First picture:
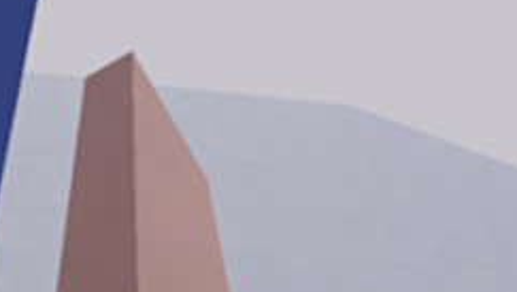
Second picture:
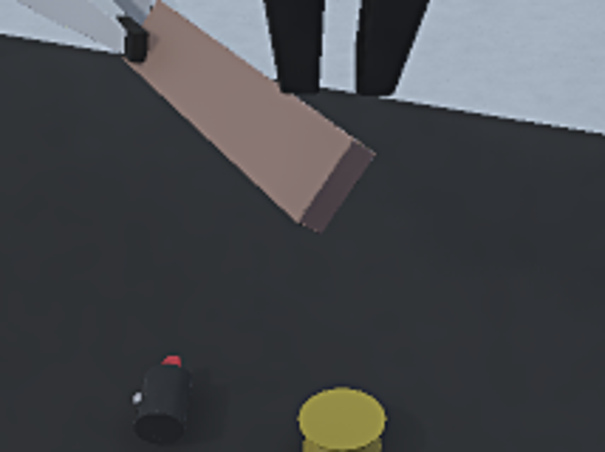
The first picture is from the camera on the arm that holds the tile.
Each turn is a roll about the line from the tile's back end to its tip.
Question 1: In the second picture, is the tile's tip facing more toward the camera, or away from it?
toward
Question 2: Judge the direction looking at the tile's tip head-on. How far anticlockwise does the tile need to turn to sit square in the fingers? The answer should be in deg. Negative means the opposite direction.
+28
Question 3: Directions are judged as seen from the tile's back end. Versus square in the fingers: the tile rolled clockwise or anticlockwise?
anticlockwise
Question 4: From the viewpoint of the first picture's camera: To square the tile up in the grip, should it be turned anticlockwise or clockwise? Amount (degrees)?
28 degrees clockwise
